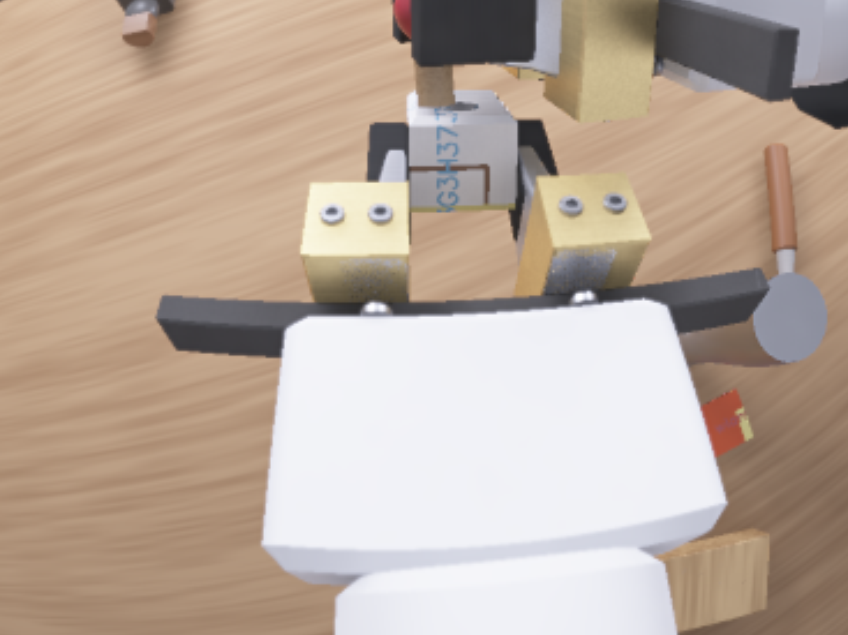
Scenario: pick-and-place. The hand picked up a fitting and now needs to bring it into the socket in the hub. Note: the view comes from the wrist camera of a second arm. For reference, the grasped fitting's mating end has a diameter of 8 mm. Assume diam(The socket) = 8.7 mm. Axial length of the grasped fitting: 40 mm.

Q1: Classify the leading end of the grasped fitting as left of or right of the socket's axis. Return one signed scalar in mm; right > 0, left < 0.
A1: -5
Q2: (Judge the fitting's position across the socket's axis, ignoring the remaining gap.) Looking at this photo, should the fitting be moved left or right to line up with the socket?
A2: It should be moved right.
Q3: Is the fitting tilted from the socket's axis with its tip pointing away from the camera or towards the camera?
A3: towards
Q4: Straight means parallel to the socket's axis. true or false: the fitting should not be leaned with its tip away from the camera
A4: false
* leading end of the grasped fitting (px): (436, 105)
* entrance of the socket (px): (459, 106)
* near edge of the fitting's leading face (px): (435, 107)
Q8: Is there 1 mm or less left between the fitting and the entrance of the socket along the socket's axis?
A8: yes
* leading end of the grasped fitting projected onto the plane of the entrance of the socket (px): (436, 109)
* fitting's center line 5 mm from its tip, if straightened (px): (436, 82)
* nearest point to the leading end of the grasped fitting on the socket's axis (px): (458, 103)
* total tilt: 10°
